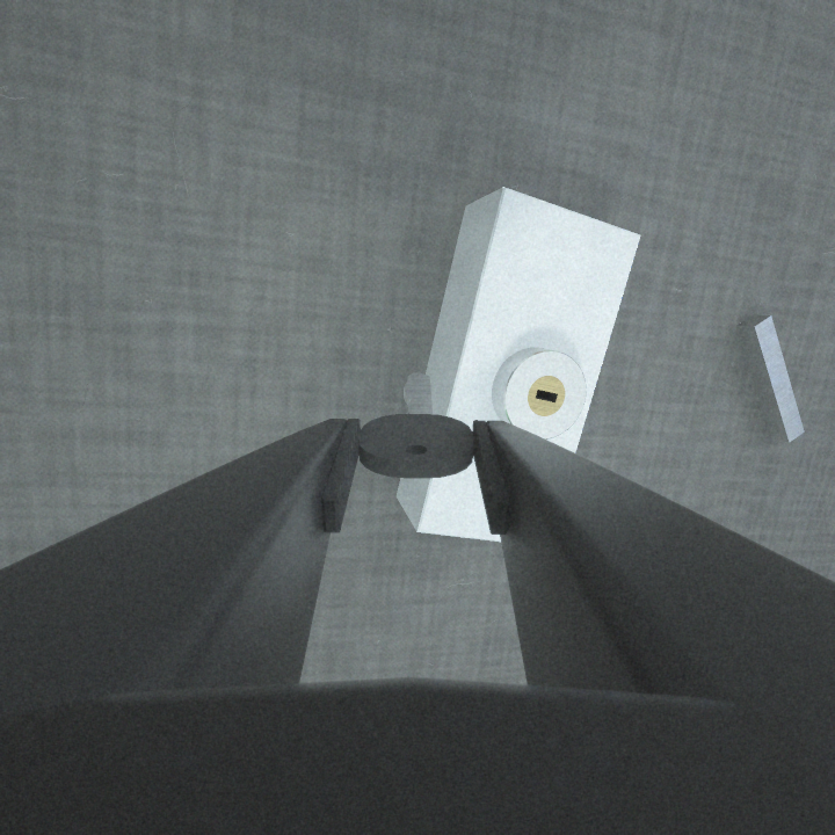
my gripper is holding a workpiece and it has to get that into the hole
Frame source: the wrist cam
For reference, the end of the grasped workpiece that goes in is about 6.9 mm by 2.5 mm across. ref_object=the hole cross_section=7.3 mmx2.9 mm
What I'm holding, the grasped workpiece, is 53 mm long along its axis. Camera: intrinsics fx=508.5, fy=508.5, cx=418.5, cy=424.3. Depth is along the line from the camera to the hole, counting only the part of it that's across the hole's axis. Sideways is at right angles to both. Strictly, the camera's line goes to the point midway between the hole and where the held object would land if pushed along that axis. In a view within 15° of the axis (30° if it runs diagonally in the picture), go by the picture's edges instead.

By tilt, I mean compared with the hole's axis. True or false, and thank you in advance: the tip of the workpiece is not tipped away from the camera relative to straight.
False

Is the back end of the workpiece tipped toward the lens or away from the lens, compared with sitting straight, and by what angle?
Toward the lens, 10°

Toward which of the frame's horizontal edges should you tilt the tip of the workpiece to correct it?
Toward the bottom edge

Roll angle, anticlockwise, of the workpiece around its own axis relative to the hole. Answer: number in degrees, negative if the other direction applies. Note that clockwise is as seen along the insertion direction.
14

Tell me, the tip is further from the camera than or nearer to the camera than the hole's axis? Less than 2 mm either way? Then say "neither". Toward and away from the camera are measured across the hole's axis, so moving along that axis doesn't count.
Nearer

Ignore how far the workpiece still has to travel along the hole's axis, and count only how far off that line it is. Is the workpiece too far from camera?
No
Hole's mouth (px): (546, 396)
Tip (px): (417, 377)
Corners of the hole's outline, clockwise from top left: (537, 389), (557, 393), (555, 402), (535, 398)
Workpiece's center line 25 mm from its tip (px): (416, 411)
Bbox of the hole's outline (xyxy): [535, 389, 557, 402]
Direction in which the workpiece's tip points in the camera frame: [0.00, -0.39, 0.92]
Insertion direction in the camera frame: [-0.26, -0.23, 0.94]
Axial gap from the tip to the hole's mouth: 7.8 mm
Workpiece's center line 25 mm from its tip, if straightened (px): (444, 393)
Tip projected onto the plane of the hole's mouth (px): (410, 373)
